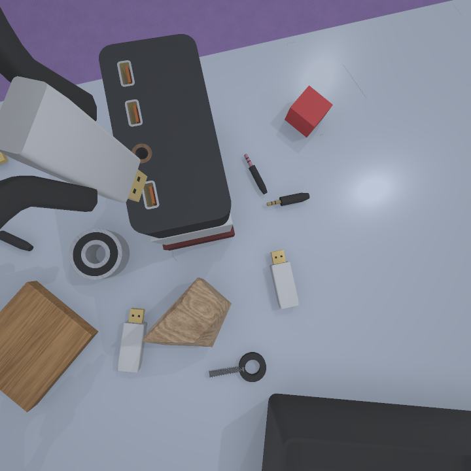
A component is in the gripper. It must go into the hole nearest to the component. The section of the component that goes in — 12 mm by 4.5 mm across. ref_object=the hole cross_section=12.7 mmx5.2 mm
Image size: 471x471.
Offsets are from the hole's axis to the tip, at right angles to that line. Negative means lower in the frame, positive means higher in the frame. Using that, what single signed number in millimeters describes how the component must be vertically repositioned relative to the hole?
+3 mm
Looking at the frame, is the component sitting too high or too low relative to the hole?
Too low
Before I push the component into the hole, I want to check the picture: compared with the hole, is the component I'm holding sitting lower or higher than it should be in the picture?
lower
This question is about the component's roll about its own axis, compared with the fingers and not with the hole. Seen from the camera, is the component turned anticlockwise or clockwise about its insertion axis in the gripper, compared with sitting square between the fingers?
Clockwise
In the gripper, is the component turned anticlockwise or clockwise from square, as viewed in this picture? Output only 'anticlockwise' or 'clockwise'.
clockwise
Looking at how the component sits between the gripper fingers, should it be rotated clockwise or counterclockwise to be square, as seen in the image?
Counterclockwise
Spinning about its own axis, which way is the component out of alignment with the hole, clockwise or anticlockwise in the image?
It's out clockwise.
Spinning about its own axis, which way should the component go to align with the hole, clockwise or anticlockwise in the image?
It should go anticlockwise.
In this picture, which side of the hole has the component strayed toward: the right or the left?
It has strayed toward the right.
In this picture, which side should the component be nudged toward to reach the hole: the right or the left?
It should be nudged toward the left.
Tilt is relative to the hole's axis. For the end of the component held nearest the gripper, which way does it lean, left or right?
left
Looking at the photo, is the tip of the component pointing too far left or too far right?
It's pointing too far right.
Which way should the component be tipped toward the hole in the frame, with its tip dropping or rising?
rising
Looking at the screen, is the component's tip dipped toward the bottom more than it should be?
Yes
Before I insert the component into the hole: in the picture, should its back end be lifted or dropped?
Dropped
